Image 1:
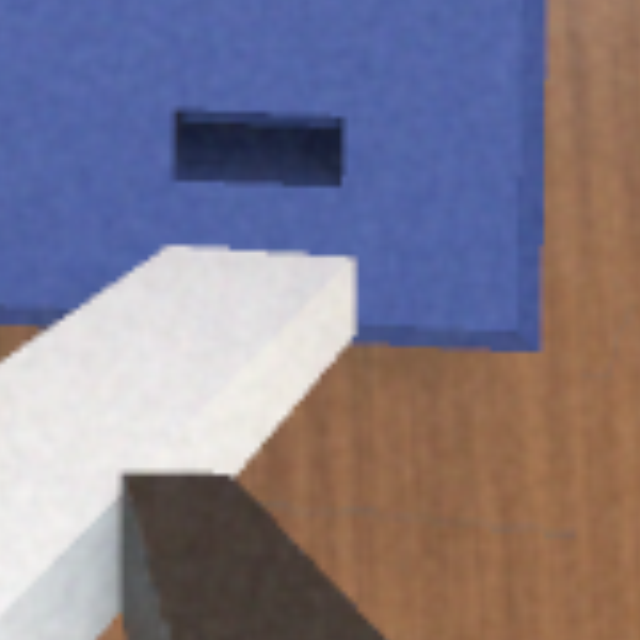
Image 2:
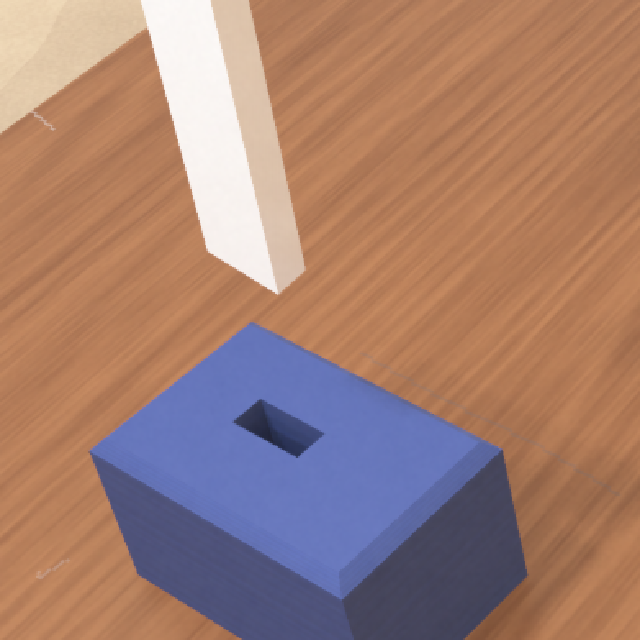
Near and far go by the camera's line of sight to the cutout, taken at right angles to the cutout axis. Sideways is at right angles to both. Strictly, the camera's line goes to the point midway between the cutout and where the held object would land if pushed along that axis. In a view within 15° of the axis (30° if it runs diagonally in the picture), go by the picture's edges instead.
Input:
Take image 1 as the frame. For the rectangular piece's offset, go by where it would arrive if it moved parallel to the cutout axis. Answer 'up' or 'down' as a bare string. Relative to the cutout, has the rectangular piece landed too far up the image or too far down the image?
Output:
down

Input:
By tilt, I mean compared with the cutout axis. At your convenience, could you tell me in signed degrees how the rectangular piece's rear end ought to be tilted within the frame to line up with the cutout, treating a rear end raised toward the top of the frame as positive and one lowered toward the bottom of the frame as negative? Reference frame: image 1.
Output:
-4°

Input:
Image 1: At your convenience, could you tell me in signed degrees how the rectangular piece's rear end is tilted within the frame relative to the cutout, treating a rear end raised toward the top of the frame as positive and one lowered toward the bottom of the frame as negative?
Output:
+4°

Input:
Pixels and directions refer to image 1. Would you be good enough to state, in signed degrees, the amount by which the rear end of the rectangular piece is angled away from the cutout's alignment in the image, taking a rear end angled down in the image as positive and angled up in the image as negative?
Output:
-4°

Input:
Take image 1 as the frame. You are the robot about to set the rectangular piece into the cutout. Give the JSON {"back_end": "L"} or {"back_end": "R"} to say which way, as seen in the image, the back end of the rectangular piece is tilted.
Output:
{"back_end": "L"}

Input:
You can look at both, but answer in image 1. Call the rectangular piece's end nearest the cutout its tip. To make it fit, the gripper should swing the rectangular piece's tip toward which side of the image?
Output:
Left

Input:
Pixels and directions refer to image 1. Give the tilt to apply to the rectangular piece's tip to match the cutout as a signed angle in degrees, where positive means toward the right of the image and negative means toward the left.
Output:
-9°
